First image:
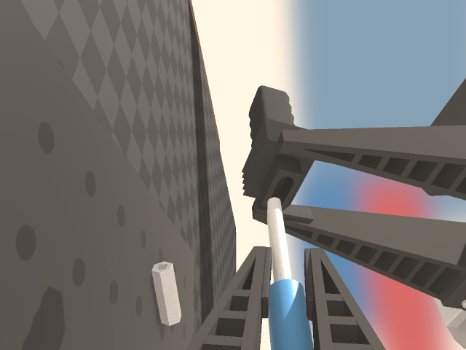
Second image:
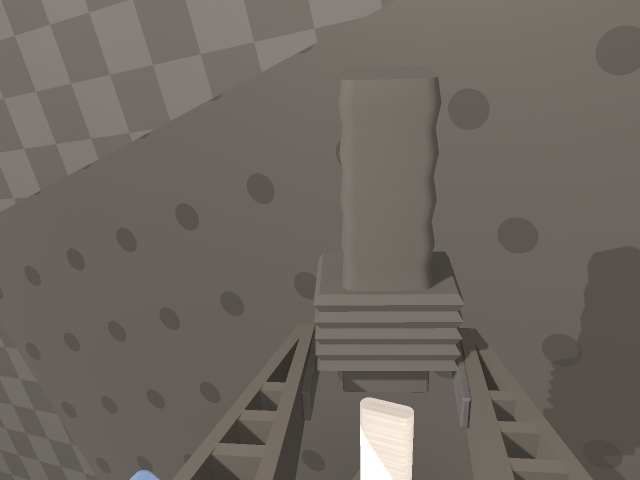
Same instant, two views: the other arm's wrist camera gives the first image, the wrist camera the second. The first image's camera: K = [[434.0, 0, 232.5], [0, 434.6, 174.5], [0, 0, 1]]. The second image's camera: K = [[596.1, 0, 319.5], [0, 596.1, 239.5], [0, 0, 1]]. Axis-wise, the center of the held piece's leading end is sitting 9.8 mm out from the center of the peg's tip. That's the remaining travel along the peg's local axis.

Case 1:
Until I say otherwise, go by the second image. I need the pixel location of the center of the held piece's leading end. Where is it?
[384, 379]

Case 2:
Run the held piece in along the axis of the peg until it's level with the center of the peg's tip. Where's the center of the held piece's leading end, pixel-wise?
[384, 419]

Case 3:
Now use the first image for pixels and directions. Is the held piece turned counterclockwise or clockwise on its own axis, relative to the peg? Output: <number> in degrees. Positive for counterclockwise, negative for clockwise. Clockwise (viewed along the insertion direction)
19.9

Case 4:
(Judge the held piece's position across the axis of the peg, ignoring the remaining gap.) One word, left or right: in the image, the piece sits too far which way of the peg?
right

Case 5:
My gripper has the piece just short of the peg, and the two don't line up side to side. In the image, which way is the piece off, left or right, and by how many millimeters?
Right, 3 mm

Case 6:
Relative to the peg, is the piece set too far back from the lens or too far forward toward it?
Too far back from the lens, 1 mm.

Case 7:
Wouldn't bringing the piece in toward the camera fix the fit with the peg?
Yes

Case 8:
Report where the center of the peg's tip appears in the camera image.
[273, 211]

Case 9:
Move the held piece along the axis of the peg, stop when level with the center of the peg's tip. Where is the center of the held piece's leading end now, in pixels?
[285, 212]

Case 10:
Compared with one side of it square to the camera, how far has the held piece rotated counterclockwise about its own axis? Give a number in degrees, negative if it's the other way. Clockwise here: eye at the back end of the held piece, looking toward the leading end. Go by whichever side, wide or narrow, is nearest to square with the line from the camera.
28.6

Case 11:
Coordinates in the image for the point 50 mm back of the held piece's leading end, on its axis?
[269, 111]

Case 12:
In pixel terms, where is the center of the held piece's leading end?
[281, 191]

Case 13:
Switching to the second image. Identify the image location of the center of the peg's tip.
[386, 407]

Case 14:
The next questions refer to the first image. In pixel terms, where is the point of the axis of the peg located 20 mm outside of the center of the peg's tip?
[268, 170]

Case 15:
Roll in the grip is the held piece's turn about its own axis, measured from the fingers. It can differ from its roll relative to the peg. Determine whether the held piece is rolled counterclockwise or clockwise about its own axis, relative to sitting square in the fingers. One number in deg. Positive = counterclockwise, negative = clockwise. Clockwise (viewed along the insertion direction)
3.2

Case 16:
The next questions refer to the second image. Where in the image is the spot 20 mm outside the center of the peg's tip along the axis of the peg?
[387, 324]

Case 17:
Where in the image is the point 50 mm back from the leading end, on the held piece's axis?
[387, 121]

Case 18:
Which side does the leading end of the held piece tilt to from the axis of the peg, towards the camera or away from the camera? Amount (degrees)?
0.0°
